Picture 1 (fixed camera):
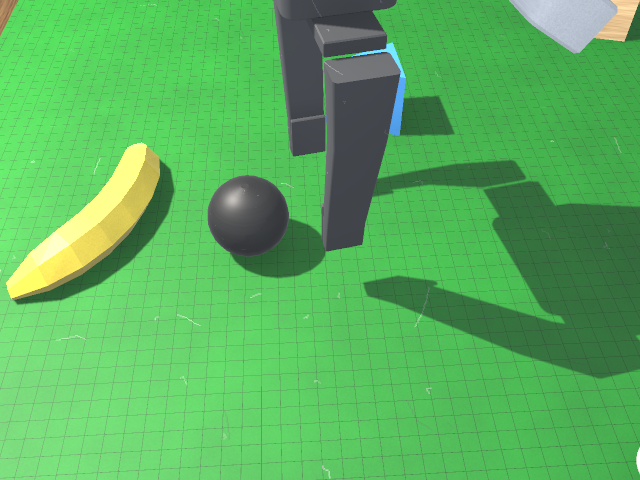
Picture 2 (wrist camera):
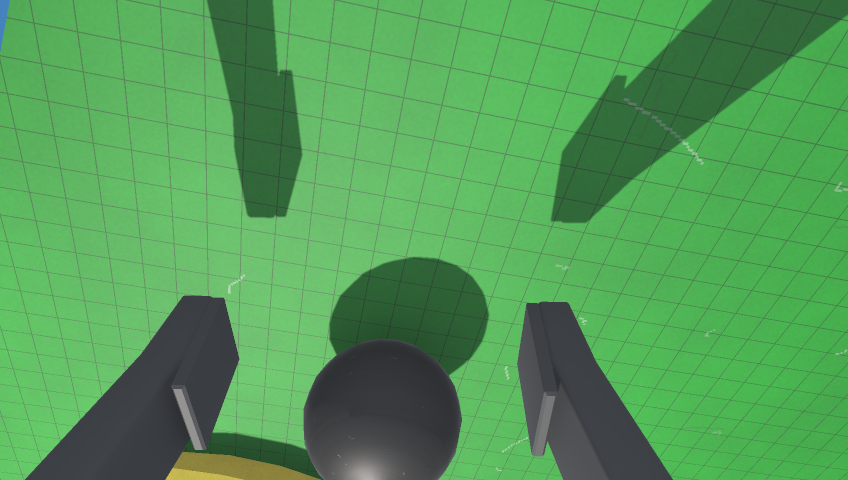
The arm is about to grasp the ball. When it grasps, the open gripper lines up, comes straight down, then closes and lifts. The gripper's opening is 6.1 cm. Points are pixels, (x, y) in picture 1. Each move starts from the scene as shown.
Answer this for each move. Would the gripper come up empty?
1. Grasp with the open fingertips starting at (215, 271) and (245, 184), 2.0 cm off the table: No.
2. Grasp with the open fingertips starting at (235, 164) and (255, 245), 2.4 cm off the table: No.
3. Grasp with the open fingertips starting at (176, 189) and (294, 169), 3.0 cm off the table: Yes.
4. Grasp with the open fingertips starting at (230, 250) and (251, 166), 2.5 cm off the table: No.
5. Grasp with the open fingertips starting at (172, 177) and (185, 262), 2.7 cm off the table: Yes.
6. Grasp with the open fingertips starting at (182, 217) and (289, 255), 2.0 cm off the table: No.
